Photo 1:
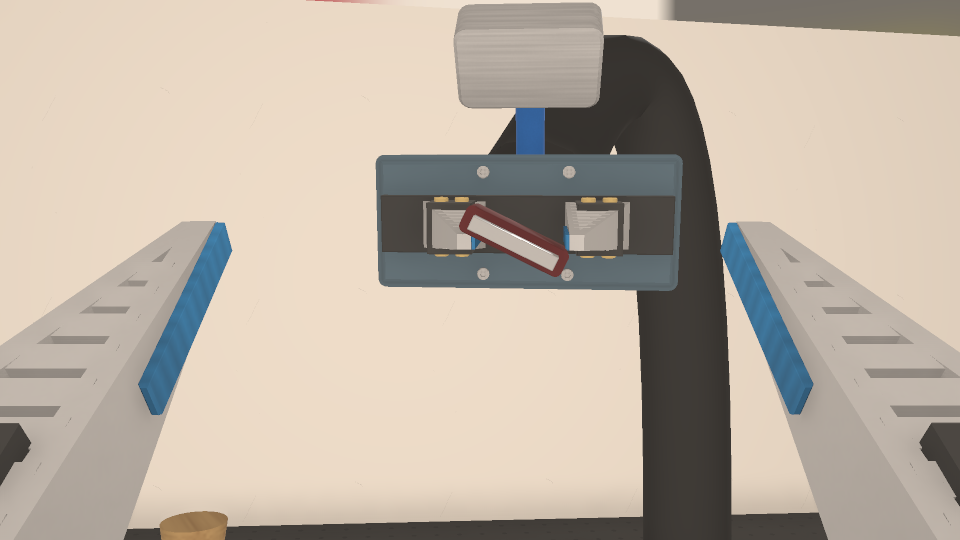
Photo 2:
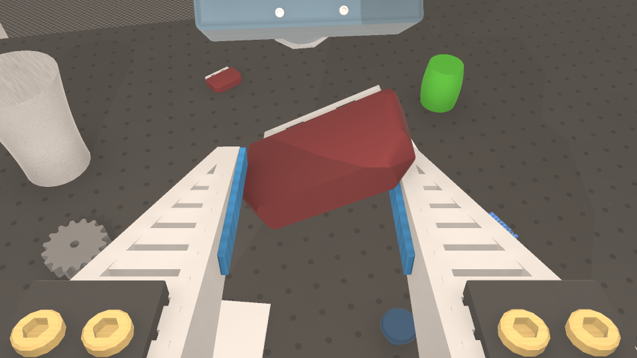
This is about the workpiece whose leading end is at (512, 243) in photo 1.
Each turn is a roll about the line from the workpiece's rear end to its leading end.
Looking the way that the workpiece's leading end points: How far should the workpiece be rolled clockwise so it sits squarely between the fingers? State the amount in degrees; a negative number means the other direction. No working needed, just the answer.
26

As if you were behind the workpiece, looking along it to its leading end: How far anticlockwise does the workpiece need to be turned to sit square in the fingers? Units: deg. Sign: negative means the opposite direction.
-26

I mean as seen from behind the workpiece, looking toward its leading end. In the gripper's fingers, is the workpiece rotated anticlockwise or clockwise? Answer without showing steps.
anticlockwise

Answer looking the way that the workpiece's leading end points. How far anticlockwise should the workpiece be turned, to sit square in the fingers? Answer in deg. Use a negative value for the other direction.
-26
